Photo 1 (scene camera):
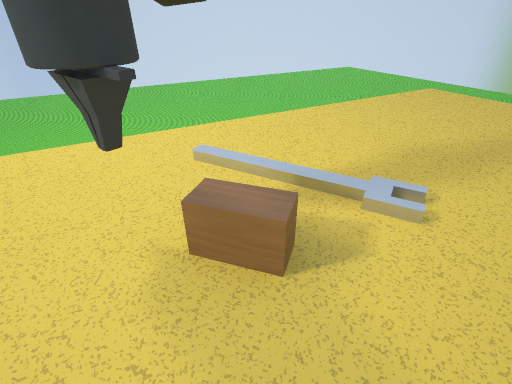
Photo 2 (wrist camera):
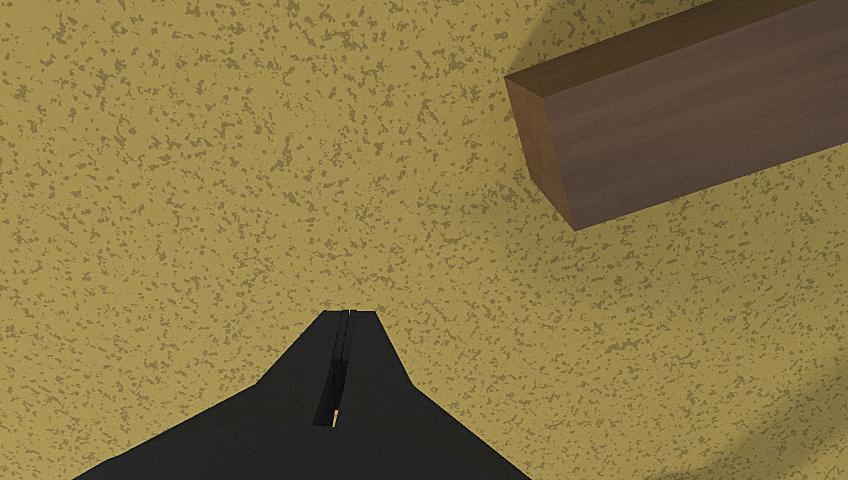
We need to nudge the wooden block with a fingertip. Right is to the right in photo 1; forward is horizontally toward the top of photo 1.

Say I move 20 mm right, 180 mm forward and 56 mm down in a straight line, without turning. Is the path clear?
Yes
